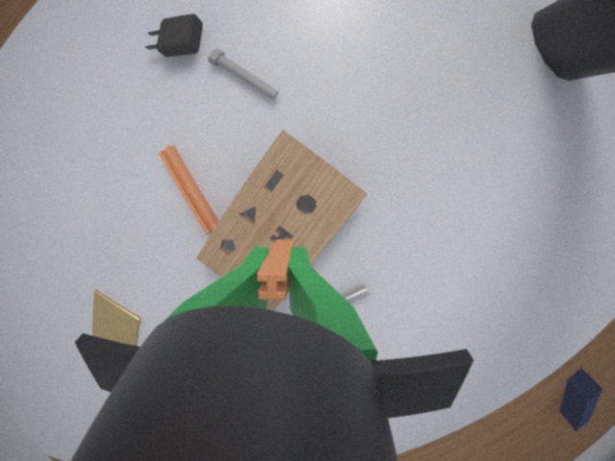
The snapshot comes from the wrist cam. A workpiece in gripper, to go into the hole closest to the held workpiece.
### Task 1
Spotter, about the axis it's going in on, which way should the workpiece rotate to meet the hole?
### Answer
Clockwise
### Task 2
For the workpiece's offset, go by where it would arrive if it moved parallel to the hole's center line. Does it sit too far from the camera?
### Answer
Yes.
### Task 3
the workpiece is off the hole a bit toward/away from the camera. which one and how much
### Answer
away, 1.3 mm
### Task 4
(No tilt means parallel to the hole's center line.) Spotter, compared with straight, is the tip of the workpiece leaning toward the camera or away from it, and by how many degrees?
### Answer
Away from the camera, 6°
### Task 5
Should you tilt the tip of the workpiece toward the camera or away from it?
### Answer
toward
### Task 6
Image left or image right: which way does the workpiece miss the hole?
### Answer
Image right
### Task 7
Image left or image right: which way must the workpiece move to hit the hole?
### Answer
Image left
